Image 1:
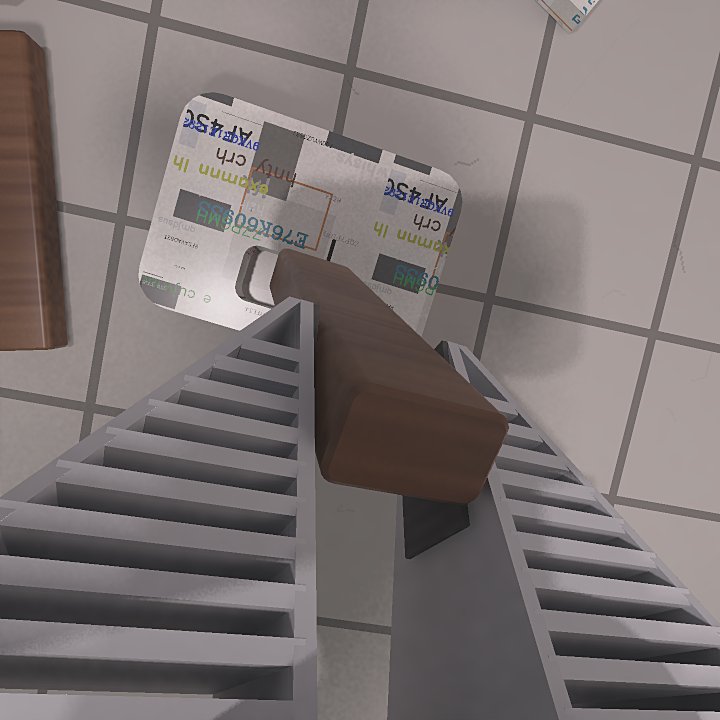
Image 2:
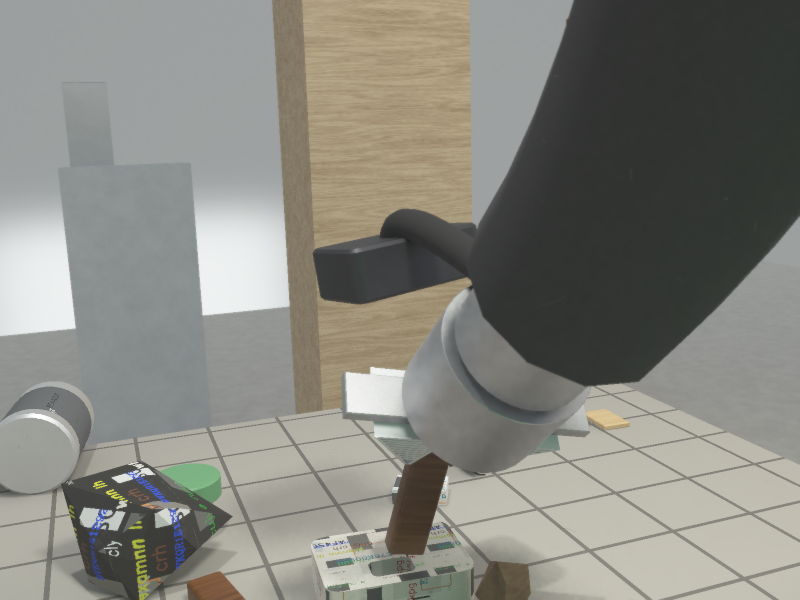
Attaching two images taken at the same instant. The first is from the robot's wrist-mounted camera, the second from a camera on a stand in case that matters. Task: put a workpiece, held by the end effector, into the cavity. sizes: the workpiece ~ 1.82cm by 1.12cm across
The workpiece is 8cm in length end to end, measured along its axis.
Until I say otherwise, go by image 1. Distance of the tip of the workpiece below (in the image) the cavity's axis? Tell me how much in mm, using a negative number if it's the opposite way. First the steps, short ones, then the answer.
Tip at (310, 279), cavity at (280, 282)
Gap along the axis ≈ 7.0 mm
Pushed straight in, it lands at (310, 280)
Its miss has a component of 1.8 px toward the top of the picture
Scale that way ≈ 3.97 px/mm
Offset = 1.8 / 3.97 = 0.5 mm
Answer: -0.5

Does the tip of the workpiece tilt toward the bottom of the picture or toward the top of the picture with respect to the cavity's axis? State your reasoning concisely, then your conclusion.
Tip at (310, 279)
50 mm back along its center line: (354, 348)
If it were straight, that would be at (308, 265)
The difference has a component of 83.8 px toward the bottom of the picture
At about 6.73 px/mm, that's 83.8 / 6.73 = 12.5 mm
Its rear end leans asin(12.5 / 50) = 14° that way, so its tip points toward the top of the picture
Answer: Up

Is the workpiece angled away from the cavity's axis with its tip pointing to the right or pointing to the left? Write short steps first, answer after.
Tip at (310, 279)
50 mm back along its center line: (354, 348)
If it were straight, that would be at (308, 265)
The difference has a component of 45.9 px to the right
At about 6.71 px/mm, that's 45.9 / 6.71 = 6.8 mm
Its rear end leans asin(6.8 / 50) = 8° that way, so its tip points to the left
Answer: Left
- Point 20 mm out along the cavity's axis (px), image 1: (274, 278)
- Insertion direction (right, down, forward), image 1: [-0.09, -0.10, 0.99]
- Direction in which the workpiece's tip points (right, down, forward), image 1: [-0.23, -0.34, 0.91]
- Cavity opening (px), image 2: (391, 566)
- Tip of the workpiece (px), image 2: (404, 548)
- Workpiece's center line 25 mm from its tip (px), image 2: (415, 504)
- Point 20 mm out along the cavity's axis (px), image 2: (390, 527)
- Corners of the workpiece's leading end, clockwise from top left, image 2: (385, 541), (417, 542), (423, 555), (389, 554)
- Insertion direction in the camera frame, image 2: [0.03, 0.98, 0.20]
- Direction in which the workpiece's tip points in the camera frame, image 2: [-0.22, 0.92, 0.33]
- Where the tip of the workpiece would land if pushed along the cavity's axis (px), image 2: (404, 561)

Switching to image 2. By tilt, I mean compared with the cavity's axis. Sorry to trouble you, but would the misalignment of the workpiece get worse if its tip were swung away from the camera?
Yes

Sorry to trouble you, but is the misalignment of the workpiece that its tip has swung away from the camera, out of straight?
Yes

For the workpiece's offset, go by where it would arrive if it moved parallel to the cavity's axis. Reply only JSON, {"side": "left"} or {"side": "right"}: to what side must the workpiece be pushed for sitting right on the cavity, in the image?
{"side": "left"}
